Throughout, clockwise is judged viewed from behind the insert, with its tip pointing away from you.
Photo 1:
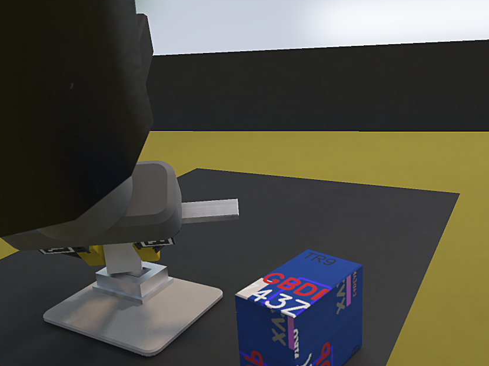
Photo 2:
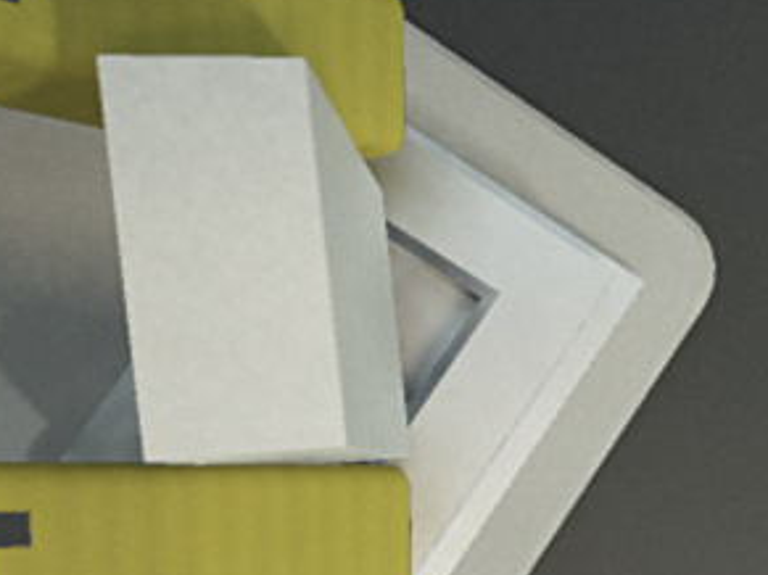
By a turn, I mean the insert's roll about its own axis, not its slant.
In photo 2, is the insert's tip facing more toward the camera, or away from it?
Away
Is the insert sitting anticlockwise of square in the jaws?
Yes
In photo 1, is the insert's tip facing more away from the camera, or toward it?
Away
